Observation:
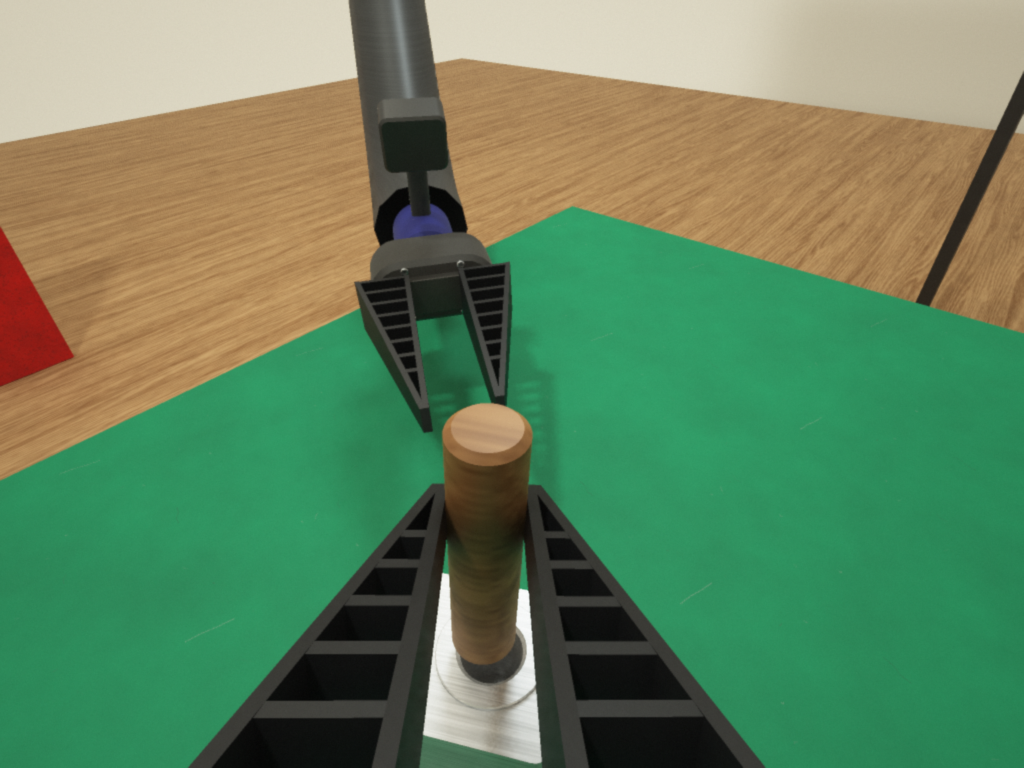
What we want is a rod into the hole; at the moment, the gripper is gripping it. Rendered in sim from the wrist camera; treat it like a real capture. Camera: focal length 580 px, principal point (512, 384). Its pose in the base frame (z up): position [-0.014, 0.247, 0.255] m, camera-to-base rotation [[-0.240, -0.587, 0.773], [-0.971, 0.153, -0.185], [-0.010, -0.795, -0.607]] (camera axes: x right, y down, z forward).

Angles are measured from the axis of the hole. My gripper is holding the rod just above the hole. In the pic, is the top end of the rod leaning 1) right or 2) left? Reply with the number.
1
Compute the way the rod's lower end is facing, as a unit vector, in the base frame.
[0.02, 0.05, -1.00]
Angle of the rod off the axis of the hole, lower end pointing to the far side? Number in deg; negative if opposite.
1
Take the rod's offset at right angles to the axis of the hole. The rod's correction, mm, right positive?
2 mm
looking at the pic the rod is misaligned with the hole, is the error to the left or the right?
to the left
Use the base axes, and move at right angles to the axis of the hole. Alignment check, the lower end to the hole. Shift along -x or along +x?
-x
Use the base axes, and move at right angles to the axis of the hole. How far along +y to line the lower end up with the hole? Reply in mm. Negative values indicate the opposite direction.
-2
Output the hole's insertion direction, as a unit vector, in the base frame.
[0.00, 0.00, -1.00]
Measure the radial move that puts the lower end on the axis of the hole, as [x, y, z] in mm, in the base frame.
[-1.5, -2.1, 0.0]
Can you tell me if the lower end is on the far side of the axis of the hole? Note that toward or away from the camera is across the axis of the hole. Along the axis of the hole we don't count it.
Yes
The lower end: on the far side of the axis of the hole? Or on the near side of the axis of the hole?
Far side
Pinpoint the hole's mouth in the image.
(491, 649)
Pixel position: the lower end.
(483, 636)
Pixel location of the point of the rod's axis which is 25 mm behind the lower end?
(484, 593)
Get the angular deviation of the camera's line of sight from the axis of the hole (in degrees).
28°
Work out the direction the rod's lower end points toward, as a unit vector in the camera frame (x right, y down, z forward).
[-0.04, 0.79, 0.62]
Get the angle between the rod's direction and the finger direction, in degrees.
69°
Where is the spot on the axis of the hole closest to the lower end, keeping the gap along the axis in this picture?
(490, 638)
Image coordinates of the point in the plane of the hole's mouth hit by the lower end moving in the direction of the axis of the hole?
(484, 646)
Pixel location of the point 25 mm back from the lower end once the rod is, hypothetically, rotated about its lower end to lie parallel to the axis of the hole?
(480, 592)
